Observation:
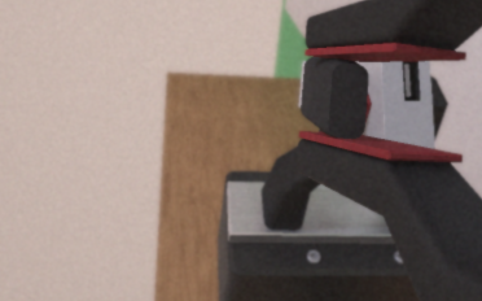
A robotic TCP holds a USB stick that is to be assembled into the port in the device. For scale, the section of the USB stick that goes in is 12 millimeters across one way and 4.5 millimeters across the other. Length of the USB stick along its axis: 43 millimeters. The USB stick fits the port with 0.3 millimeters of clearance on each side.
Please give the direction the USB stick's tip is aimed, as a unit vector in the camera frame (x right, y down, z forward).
[-0.06, 0.05, 1.00]

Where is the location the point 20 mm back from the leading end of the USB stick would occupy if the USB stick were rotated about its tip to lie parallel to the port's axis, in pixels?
(323, 84)

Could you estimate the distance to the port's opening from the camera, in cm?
17.9 cm

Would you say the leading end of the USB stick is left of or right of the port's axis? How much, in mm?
left, 35 mm

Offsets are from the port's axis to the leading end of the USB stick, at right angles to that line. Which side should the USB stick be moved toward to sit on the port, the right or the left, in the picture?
right

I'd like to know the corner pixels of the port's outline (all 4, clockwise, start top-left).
(402, 59), (418, 59), (420, 101), (404, 101)

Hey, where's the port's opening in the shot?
(411, 80)

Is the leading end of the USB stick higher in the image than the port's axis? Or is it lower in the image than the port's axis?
lower

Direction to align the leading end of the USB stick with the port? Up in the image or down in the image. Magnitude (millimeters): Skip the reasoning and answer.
up, 1 mm

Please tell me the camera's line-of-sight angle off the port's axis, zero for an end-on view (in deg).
20°

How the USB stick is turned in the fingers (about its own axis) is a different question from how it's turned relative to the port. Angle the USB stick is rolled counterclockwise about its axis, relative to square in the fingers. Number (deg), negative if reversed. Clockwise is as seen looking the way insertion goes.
0

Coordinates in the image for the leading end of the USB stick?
(308, 84)

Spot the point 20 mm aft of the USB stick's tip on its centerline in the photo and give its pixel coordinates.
(324, 90)

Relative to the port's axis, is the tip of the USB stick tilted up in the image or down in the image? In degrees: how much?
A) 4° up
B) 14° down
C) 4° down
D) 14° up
A

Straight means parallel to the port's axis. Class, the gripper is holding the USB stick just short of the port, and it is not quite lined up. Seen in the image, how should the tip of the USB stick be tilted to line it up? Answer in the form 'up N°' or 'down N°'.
down 4°

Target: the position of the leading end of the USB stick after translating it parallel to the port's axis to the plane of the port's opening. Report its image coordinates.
(296, 84)
